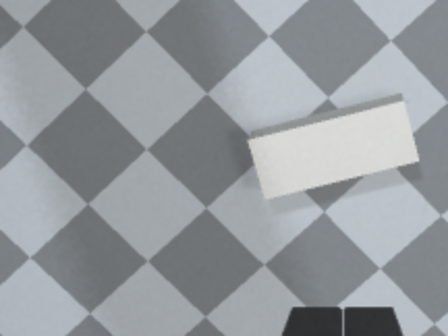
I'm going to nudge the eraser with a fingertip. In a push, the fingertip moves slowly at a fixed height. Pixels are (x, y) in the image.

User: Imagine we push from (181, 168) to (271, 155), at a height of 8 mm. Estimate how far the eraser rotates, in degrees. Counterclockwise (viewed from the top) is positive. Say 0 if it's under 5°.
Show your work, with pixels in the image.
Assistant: In the image, it goes mostly right.
The center of mass is at (334, 145).
The push's line passes through the center of mass.
Pushing right, through the center of mass, slides it with almost no turn.
Answer: 0
